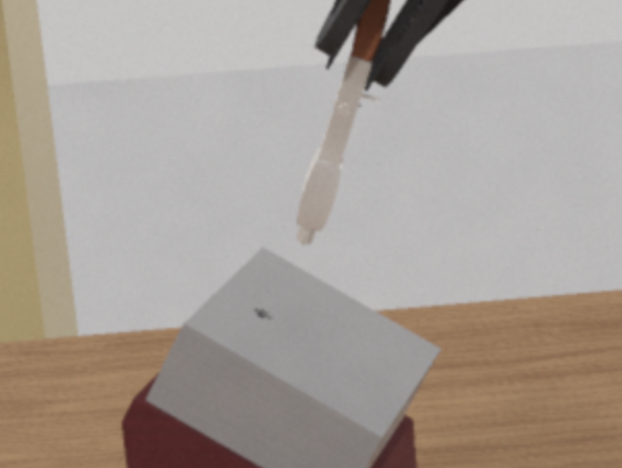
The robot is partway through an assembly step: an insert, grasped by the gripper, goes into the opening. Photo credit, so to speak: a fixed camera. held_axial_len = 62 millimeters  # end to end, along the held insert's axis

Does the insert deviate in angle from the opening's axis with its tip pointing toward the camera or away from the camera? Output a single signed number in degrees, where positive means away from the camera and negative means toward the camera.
-1

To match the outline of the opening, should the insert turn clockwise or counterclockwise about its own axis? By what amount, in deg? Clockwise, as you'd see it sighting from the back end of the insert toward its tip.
Can't tell exactly from this view: somewhere between 35° clockwise and 21° counterclockwise. I'd look again from closer, or from another side.

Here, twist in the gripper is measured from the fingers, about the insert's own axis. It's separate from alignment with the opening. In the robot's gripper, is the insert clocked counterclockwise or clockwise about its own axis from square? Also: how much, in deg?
Unclear from this view: probably between 43° clockwise and 13° counterclockwise. I'd look again from closer, or from another side.

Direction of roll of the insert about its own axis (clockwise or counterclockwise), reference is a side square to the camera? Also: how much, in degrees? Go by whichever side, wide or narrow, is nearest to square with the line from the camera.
Hard to tell from this view: probably between 45° clockwise and 11° counterclockwise. A closer look or another angle would help.

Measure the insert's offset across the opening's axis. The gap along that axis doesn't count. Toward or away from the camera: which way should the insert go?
Away from the camera

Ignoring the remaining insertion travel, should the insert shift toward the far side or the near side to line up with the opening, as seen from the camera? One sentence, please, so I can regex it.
It should shift toward the far side.

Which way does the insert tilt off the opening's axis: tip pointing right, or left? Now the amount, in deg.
right, 9°

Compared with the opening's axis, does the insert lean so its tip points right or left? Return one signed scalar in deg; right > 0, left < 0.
9
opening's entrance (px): (262, 313)
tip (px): (303, 242)
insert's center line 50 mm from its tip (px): (365, 41)
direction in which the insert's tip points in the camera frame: [-0.31, 0.89, 0.33]
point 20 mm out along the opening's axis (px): (298, 244)
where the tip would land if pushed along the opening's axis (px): (256, 333)
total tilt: 9°
